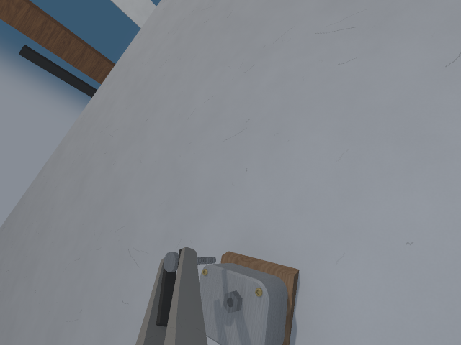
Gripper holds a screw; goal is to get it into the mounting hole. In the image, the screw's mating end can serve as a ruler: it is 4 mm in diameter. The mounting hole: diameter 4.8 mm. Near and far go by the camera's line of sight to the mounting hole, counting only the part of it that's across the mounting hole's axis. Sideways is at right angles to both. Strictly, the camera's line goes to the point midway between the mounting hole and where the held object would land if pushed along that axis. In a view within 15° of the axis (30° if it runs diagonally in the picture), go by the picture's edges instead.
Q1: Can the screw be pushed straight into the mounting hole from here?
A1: Not yet. Shift the screw 23.1 mm toward the bottom of the picture and 5.7 mm toward the viewer. Then slide it straight in.
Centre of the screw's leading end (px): [213, 259]
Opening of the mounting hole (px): [230, 302]
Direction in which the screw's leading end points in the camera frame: [0.63, 0.25, 0.73]
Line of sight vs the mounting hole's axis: 41°
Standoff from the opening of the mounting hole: 3.8 mm
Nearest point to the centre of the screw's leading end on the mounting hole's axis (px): [225, 303]
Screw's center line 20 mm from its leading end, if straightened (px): [188, 261]
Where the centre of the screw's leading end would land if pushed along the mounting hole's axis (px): [218, 259]
